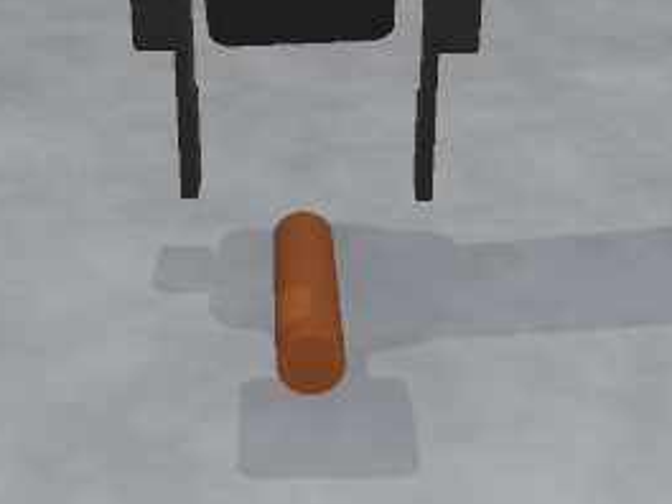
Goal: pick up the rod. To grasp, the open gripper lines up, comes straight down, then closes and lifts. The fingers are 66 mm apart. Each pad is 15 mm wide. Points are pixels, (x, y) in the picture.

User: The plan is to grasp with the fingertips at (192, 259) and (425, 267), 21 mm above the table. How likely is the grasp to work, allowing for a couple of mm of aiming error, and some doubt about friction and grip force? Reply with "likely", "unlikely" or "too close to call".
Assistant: unlikely
